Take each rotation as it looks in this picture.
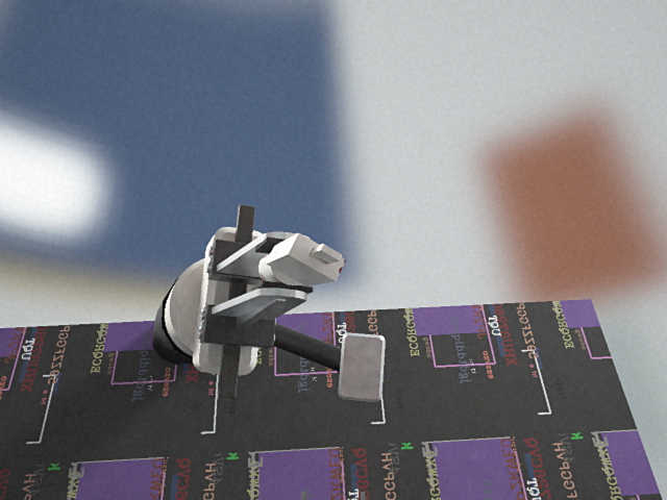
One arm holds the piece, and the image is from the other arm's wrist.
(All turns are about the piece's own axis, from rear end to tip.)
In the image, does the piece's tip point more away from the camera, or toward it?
Toward
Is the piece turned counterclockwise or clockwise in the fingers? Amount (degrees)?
Clockwise, 21 degrees
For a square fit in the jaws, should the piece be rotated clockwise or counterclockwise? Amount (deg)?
Counterclockwise, 21 degrees
